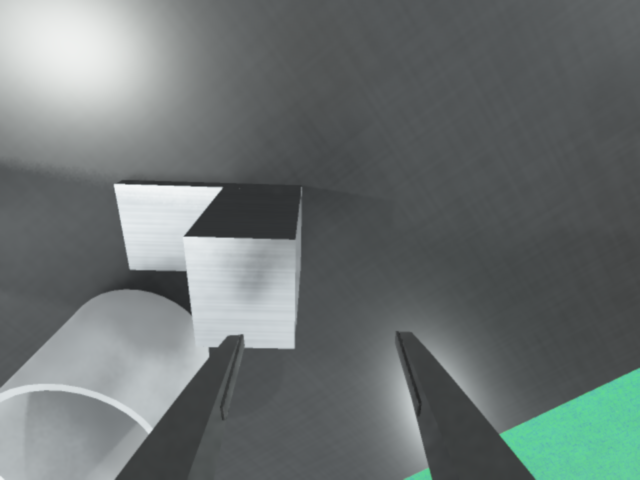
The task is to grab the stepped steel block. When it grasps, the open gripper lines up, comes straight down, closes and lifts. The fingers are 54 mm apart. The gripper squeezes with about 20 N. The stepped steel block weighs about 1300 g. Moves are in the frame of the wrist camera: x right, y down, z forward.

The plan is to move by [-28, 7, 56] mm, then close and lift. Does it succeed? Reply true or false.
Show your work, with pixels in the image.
Open fingertips: [210, 323] and [317, 321]
Their height above the table: 40 mm
Way in: clear.
Between the pads: nothing. They close 8 mm to the side of it.
Answer: false

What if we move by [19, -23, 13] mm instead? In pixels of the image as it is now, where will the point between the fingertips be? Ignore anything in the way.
[368, 270]

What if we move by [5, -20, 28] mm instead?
[330, 274]

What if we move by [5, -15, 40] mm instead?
[330, 283]

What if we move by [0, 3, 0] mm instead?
[319, 347]

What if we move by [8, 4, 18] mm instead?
[339, 335]

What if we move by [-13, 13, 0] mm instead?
[284, 375]

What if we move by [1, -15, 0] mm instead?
[323, 297]

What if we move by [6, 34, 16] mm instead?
[333, 413]
